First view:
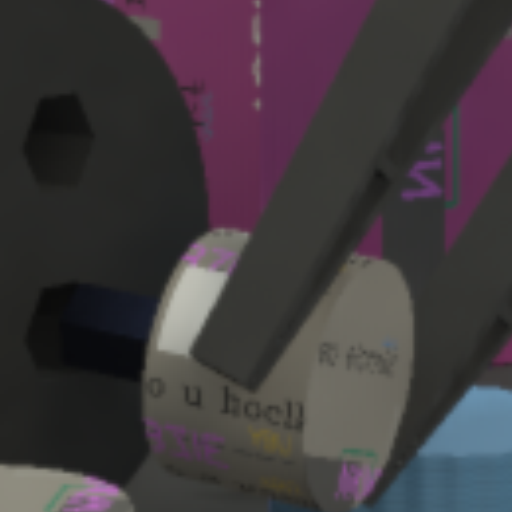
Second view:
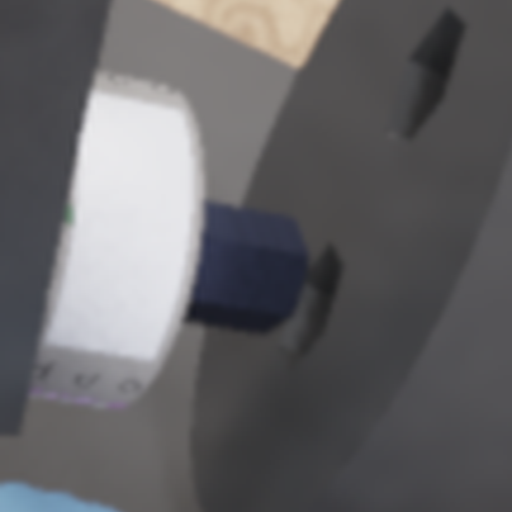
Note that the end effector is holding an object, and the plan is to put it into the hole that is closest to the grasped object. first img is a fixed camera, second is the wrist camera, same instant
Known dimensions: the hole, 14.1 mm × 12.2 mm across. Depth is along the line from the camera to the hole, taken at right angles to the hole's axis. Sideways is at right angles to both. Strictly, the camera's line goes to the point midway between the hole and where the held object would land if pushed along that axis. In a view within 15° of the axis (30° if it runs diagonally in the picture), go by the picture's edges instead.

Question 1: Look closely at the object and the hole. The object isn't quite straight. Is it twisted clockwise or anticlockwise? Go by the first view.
clockwise
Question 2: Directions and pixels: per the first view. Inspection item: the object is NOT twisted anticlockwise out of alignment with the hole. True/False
True
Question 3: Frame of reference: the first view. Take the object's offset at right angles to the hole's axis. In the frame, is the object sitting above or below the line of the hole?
Above
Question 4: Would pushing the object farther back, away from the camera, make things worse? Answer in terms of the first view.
No
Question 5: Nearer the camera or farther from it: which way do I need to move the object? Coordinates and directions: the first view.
Farther from it.
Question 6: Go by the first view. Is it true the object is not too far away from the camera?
Yes
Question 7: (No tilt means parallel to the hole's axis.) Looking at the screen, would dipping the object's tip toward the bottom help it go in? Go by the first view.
Yes
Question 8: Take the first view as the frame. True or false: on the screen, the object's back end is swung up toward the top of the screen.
False
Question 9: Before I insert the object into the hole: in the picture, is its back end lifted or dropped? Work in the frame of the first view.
Dropped
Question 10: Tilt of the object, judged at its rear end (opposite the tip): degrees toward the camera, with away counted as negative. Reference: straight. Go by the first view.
-12°
